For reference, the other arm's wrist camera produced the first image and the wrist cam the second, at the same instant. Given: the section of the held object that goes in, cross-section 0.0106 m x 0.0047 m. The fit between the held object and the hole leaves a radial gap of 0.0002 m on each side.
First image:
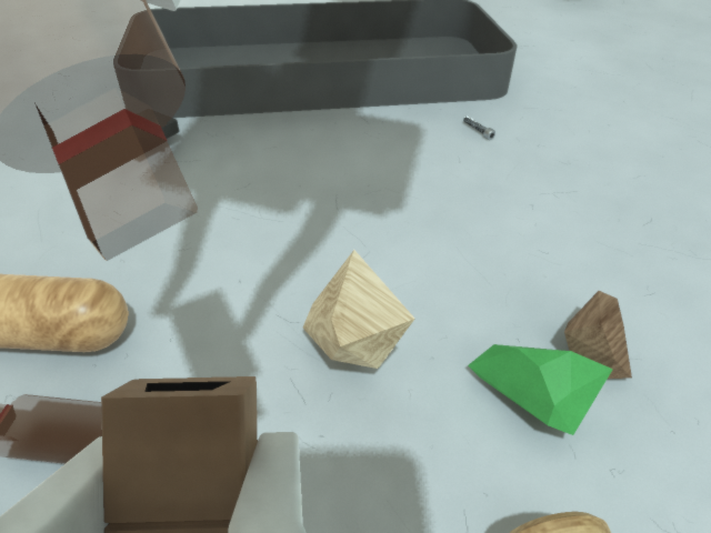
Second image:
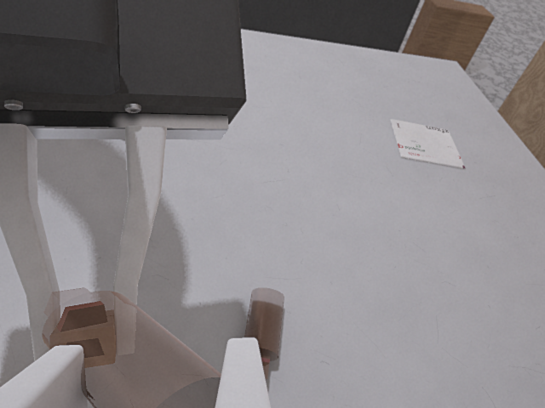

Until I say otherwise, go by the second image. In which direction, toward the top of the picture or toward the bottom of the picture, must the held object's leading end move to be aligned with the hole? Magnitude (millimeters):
17.7 mm down

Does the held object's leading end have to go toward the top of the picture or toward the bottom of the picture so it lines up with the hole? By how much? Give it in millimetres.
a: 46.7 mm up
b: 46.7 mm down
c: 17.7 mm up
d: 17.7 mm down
d

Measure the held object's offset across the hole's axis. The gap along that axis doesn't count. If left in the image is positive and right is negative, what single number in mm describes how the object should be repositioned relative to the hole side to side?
-2.2 mm

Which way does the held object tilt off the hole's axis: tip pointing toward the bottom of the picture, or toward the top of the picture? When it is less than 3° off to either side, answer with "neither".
up

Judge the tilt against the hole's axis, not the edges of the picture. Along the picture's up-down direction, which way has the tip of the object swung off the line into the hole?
Upward

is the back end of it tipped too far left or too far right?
right

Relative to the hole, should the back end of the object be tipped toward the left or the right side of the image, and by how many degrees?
Toward the left side, 27 degrees

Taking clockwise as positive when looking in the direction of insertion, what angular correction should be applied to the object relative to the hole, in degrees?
-5°

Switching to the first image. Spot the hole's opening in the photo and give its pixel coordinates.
(184, 386)

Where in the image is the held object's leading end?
(140, 230)

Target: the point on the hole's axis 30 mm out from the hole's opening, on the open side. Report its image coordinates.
(179, 149)

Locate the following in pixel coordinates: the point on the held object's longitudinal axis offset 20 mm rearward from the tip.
(73, 71)

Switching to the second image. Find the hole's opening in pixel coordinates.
(83, 349)

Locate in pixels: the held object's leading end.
(67, 298)

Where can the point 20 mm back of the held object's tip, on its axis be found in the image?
(103, 335)

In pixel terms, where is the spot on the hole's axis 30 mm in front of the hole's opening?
(70, 388)

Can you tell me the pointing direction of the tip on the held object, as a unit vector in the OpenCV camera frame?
[-0.70, -0.24, 0.67]

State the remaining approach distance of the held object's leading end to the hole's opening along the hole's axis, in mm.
18.8 mm

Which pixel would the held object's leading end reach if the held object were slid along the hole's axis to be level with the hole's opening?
(75, 287)

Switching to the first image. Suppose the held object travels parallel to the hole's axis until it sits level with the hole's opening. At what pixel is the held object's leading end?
(144, 427)

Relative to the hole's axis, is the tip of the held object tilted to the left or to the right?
right
